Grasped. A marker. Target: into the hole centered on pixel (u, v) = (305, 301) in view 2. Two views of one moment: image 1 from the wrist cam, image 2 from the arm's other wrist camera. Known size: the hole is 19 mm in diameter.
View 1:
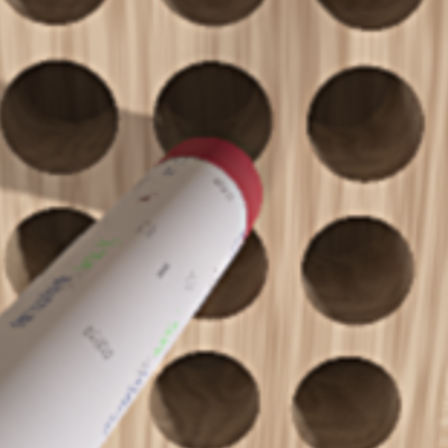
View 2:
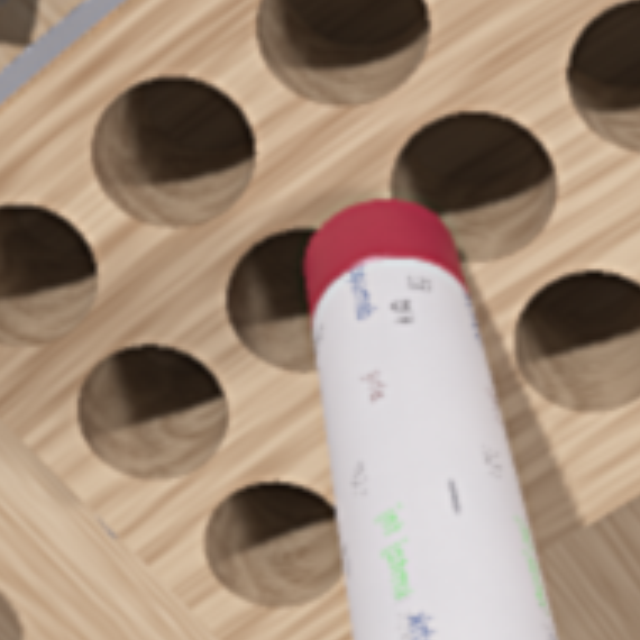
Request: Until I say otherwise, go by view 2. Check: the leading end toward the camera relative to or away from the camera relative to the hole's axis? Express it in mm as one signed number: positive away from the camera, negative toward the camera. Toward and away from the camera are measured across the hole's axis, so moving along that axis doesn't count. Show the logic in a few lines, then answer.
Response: View 2: leading end at [380, 258], hole at [305, 301]
View 1: leading end at [210, 189], hole at [212, 119]
Let g be the gap along the axis, d the offset away from view 2's camera, and s the offset to the right in view 2
s ≈ 7.5 mm
In view 2 it looks -6.8 mm out along the axis: 0.35 g + 0.93 d - 0.05 s = -6.8
In view 1 it looks 10.7 mm out along the axis: 0.24 g - 0.81 d + 0.53 s = 10.7
Solving: g = 2.1 mm, d = -7.7 mm
Final answer: -7.7

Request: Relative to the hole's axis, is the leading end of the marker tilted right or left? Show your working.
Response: Leading end at [380, 258]
50 mm back along its center line: [432, 526]
If it were straight, that would be at [356, 434]
The difference has a component of 94.8 px right
At about 10.99 px/mm, that's 94.8 / 10.99 = 8.6 mm
Its back end leans asin(8.6 / 50) = 10° that way, so its leading end points left
Final answer: Left

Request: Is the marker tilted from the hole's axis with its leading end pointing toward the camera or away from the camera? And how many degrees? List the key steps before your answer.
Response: Leading end at [380, 258]
50 mm back along its center line: [432, 526]
If it were straight, that would be at [356, 434]
The difference has a component of 85.1 px away from the camera
At about 9.64 px/mm, that's 85.1 / 9.64 = 8.8 mm
Its back end leans asin(8.8 / 50) = 10° that way, so its leading end points toward the camera
Final answer: Toward, 10°

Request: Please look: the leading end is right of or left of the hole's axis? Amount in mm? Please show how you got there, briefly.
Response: Leading end at [380, 258], hole at [305, 301]
Gap along the axis ≈ 2.0 mm
Pushed straight in, it lands at [381, 253]
Its miss has a component of 64.7 px right
Scale that way ≈ 8.62 px/mm
Offset = 64.7 / 8.62 = 7.5 mm
Final answer: Right, 7.5 mm
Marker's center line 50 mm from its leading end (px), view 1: [124, 291]
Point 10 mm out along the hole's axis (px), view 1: [215, 135]
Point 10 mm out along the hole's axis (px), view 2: [298, 331]
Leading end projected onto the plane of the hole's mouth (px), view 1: [209, 186]
